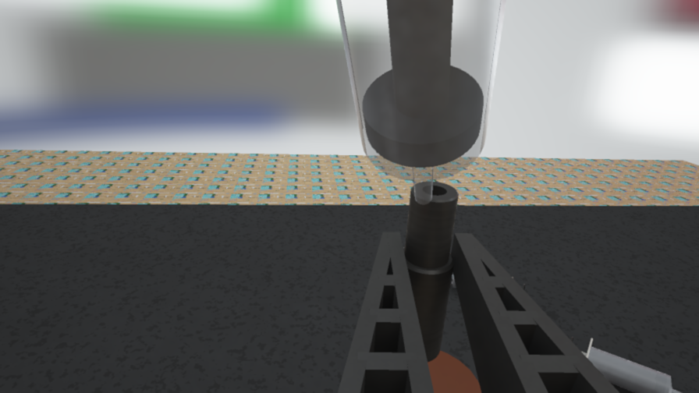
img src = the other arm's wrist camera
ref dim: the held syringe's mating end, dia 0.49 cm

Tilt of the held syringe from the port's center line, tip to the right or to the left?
right

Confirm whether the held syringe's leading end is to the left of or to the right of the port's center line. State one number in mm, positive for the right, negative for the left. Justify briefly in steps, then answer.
Tip at (423, 197), port at (434, 190)
Gap along the axis ≈ 1.1 mm
Pushed straight in, it lands at (422, 201)
Its miss has a component of 10.2 px to the left
Scale that way ≈ 4.24 px/mm
Offset = 10.2 / 4.24 = 2.4 mm
Final answer: -2.4

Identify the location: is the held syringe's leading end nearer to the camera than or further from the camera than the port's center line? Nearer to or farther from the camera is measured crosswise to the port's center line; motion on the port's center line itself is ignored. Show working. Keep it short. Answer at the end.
Tip at (423, 197), port at (434, 190)
Gap along the axis ≈ 1.1 mm
Pushed straight in, it lands at (422, 201)
Its miss has a component of 13.0 px nearer to the camera
Scale that way ≈ 1.76 px/mm
Offset = 13.0 / 1.76 = 7.4 mm
Final answer: nearer

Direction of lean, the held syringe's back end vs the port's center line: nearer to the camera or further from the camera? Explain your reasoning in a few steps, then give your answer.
If it were straight, the held syringe would be seen about 65° from end-on
It's seen about 36° from end-on
Its back end leans 65 - 36 = 29° nearer to the camera, so its tip points further from the camera
Final answer: nearer

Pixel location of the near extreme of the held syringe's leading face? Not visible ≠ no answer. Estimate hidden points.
(422, 204)

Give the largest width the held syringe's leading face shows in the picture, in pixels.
17 px

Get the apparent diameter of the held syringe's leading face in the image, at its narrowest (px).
13 px

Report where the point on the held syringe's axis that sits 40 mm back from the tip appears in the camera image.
(420, 50)

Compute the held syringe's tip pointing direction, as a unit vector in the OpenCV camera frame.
[0.15, 0.59, 0.80]
